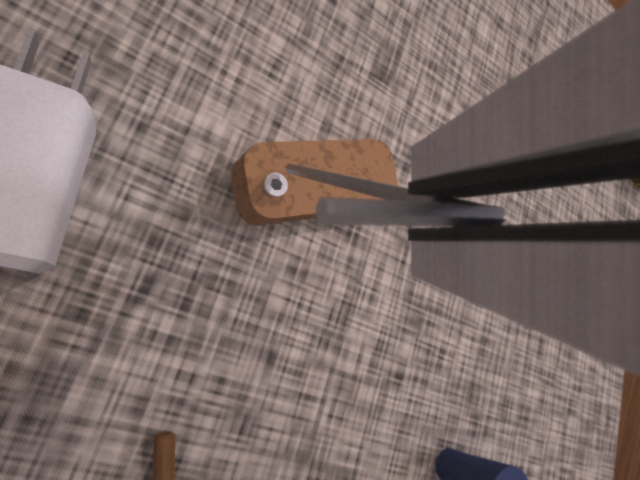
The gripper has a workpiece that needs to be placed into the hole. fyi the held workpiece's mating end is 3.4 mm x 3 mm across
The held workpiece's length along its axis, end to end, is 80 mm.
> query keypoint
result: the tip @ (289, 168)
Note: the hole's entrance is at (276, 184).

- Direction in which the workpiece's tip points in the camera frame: [-0.44, -0.24, 0.87]
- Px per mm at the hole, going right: 3.0
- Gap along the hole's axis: 4.4 mm
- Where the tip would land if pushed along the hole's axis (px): (284, 172)

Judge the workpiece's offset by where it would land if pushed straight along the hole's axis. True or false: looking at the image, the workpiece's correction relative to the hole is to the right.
False

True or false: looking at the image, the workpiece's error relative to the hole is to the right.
True

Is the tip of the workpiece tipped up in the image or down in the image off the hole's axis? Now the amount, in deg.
Up, 20°

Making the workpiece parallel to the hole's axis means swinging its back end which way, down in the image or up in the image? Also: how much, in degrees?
Up, 20°

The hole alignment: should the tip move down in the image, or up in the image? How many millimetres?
Down, 4.3 mm

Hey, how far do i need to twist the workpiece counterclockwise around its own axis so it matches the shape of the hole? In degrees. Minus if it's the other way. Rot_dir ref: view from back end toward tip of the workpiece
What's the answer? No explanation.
+8
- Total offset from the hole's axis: 5.0 mm
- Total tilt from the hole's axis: 20°
